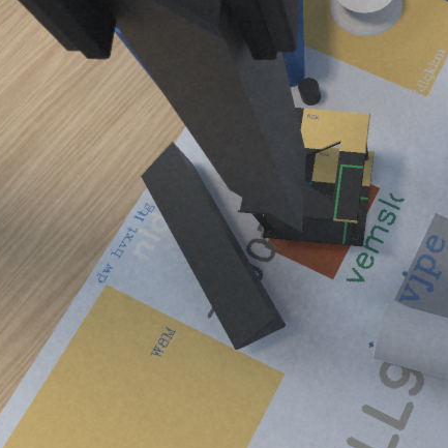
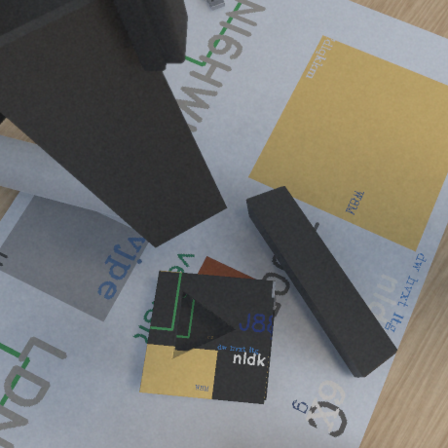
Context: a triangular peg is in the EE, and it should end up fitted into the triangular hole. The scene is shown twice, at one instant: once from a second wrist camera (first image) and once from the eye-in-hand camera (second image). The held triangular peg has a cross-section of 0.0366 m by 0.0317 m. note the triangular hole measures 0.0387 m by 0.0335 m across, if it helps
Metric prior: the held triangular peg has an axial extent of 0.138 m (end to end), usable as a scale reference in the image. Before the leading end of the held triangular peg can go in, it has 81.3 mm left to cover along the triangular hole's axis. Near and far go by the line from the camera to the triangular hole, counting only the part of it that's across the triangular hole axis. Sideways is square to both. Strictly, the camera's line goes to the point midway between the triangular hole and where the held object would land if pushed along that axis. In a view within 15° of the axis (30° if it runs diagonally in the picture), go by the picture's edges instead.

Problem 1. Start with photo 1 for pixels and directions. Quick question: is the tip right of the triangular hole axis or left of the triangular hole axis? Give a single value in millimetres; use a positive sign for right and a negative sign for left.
-22
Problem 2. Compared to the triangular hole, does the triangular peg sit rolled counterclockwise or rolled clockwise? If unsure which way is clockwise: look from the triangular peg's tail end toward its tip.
counterclockwise
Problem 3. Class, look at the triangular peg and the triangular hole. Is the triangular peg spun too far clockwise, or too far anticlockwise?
anticlockwise
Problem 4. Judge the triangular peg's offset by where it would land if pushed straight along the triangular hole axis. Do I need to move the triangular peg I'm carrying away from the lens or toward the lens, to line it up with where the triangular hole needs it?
I need to move it away from the lens.
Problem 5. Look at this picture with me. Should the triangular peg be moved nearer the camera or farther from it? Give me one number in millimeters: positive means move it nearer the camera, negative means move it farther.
-38 mm
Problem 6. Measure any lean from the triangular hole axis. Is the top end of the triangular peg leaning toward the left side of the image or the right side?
Right side
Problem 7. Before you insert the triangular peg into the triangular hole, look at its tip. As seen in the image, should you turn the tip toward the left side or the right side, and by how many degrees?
The right side, 3 degrees
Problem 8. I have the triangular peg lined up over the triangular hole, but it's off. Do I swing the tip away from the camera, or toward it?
Toward the camera.
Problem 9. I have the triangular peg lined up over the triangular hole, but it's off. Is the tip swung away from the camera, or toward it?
Away from the camera.
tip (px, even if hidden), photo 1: [279, 192]
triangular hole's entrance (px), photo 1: [318, 168]
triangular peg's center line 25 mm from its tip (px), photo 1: [270, 170]
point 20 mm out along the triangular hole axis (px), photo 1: [313, 155]
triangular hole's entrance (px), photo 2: [196, 325]
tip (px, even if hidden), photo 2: [181, 209]
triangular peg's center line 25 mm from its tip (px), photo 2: [167, 189]
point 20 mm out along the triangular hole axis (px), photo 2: [190, 322]
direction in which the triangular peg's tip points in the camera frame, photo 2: [0.05, 0.30, 0.95]
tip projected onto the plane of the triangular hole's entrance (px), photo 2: [205, 251]
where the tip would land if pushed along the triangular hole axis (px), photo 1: [308, 240]
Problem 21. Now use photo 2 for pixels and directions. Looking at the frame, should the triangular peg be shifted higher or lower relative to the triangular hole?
Lower
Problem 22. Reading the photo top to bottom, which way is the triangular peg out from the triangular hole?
Toward the top
